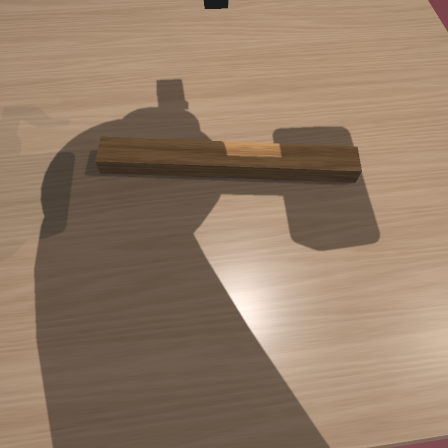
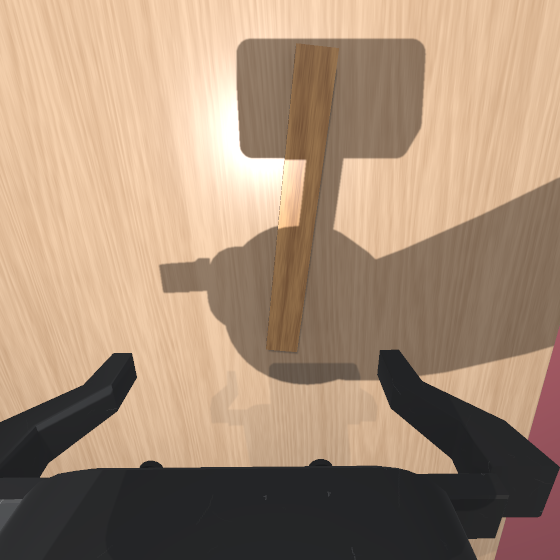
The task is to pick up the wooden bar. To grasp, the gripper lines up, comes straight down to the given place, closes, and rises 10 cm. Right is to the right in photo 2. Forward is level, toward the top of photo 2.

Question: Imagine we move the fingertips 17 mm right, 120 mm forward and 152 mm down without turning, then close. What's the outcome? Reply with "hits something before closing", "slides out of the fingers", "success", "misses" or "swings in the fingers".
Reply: success

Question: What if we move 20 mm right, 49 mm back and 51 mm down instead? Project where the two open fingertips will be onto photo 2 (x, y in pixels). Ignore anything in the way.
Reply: (220, 383) and (381, 381)

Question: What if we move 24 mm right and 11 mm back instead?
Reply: (204, 390) and (441, 387)

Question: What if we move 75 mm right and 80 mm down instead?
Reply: (321, 279) and (476, 277)
